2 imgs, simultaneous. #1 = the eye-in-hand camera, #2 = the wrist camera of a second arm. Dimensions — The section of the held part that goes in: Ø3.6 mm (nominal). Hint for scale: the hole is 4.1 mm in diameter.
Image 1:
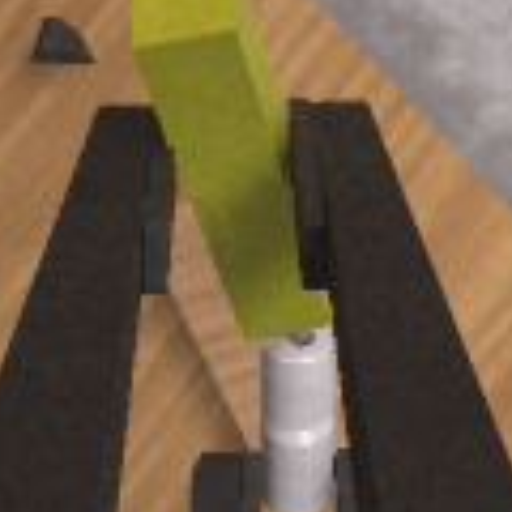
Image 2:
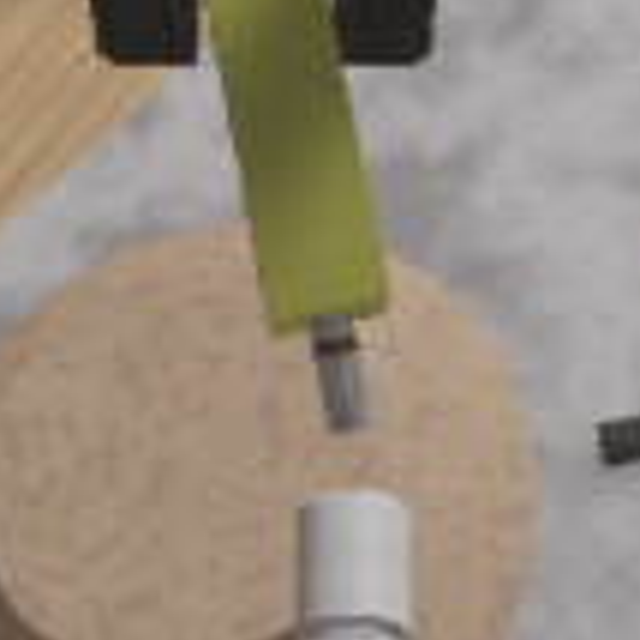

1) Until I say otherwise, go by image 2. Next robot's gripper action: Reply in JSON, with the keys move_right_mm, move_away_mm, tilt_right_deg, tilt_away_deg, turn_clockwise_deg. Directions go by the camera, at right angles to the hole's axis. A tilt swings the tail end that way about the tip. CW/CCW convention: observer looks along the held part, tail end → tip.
{"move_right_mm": 0.1, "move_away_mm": 4.8, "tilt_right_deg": 12, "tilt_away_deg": 20, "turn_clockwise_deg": 0}
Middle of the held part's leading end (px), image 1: (299, 328)
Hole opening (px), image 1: (297, 333)
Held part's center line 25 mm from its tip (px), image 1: (253, 198)
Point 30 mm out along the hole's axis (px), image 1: (297, 104)
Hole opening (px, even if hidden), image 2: (352, 511)
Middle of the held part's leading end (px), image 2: (352, 429)
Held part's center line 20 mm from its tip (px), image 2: (300, 178)
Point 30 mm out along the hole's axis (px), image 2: (352, 177)
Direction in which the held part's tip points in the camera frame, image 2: [0.21, 0.93, -0.30]
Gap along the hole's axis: 0.0046 m
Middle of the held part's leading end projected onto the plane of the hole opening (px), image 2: (352, 486)
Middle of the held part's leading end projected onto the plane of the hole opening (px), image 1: (298, 363)
